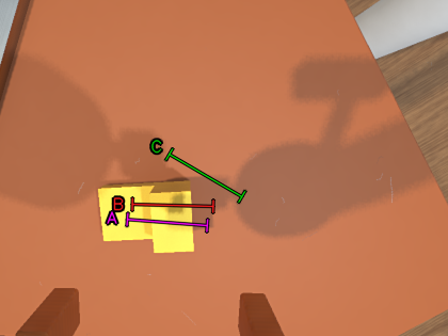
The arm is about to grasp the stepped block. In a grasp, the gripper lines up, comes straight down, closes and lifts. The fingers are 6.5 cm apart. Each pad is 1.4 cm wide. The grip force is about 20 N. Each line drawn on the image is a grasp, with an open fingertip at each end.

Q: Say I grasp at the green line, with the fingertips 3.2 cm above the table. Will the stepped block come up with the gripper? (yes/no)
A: no
